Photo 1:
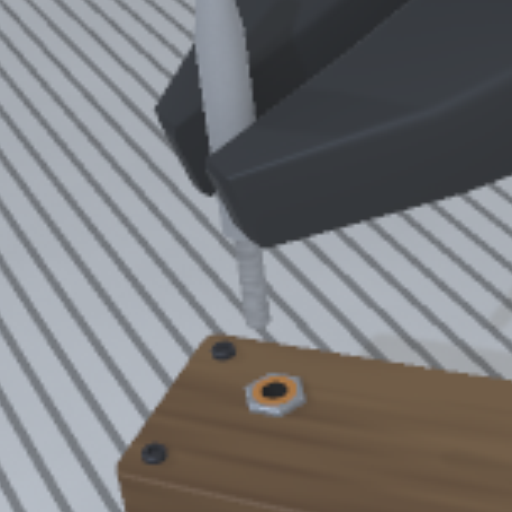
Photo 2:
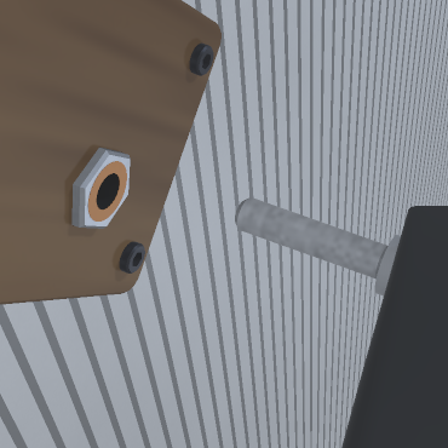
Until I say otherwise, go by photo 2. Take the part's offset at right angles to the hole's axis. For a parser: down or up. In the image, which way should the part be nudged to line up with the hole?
down
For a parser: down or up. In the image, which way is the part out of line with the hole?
up
